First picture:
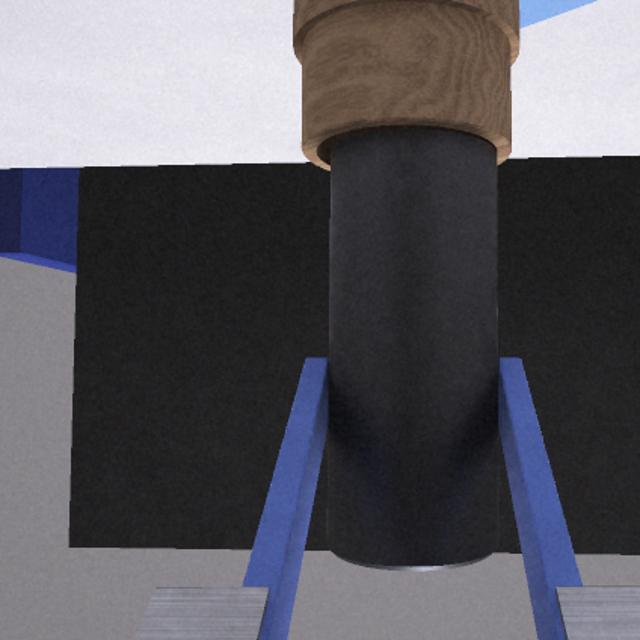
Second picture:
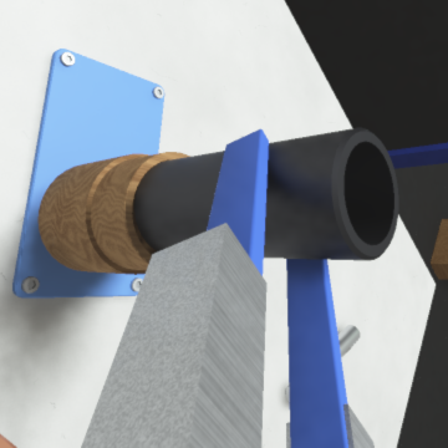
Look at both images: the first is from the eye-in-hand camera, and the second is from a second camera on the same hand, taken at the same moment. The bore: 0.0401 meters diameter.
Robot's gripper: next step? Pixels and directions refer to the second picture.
Move the held pipe 0.0013 m down in the image. Then guide it straight in.
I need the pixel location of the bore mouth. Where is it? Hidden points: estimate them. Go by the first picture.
[407, 155]
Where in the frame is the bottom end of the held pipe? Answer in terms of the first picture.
[414, 156]
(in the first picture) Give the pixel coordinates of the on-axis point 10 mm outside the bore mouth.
[407, 199]
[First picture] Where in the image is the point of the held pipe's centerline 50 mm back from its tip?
[413, 382]
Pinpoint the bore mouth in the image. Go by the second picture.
[177, 210]
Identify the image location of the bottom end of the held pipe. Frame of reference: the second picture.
[175, 207]
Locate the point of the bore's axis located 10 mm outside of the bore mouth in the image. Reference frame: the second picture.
[194, 209]
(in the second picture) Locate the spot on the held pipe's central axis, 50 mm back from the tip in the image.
[274, 199]
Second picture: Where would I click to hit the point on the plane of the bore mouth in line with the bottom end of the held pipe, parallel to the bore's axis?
[175, 207]
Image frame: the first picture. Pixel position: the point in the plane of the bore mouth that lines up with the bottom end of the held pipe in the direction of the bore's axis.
[414, 155]
